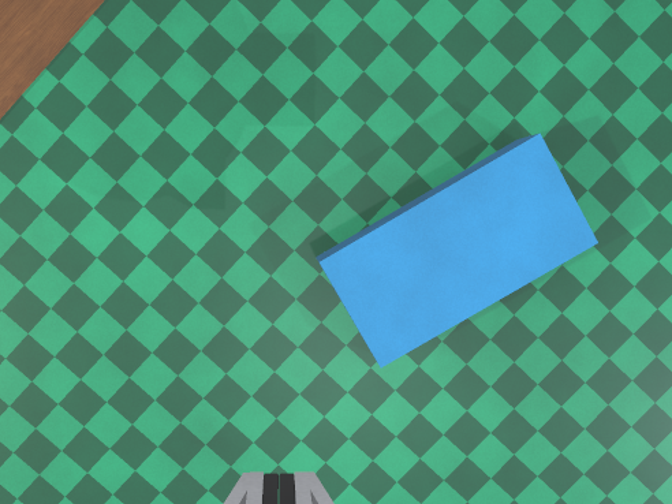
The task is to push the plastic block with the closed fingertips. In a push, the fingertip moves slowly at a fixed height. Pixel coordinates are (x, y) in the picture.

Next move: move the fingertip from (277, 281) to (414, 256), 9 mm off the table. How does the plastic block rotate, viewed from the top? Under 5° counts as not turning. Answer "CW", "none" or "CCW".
none
